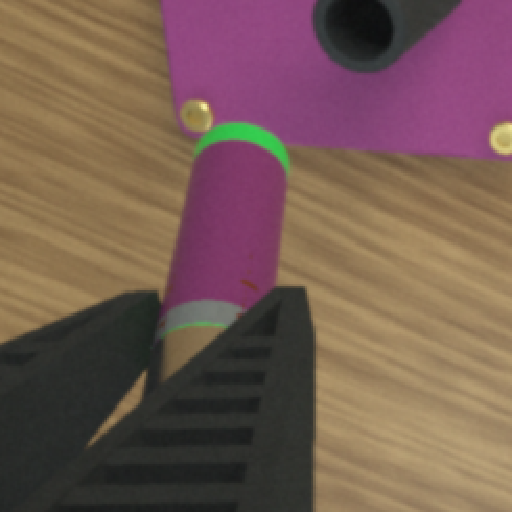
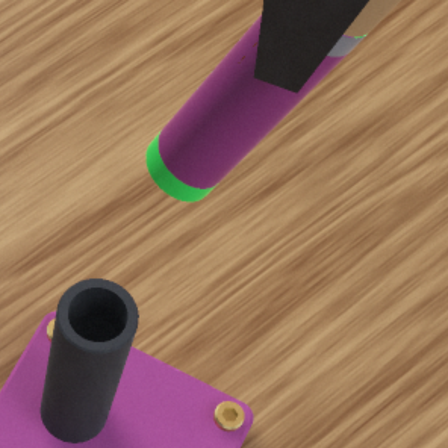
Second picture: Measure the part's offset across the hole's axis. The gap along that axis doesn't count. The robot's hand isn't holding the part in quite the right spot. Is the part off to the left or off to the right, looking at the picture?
It's off to the right.

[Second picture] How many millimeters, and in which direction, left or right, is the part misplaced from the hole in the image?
5.9 mm, right

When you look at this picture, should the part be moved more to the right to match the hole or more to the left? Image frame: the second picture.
left

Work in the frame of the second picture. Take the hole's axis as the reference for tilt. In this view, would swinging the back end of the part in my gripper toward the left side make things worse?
No

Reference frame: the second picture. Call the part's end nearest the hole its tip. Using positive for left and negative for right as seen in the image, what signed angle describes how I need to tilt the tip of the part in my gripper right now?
-20°

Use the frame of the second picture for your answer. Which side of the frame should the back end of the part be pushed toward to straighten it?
Left

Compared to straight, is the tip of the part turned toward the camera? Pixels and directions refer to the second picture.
Yes

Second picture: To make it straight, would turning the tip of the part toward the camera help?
No

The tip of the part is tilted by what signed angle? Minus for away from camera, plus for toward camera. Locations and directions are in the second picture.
+9°

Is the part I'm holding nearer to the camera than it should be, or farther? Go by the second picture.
It's nearer than it should be.
